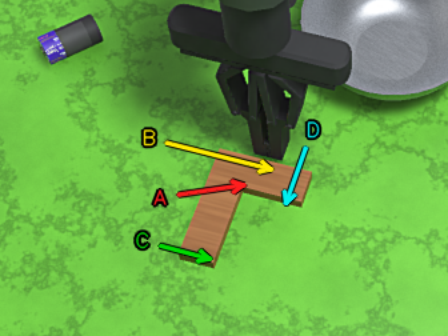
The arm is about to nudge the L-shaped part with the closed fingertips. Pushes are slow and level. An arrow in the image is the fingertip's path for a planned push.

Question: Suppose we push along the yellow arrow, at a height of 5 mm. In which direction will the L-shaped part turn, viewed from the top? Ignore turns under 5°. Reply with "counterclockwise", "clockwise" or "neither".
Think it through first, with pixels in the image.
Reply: The push goes from (166, 142) to (270, 169).
In the image, it goes mostly right.
The center of mass is at (237, 198).
The push's line passes above the center of mass.
Pushing right, above the center of mass, turns it clockwise.
Answer: clockwise
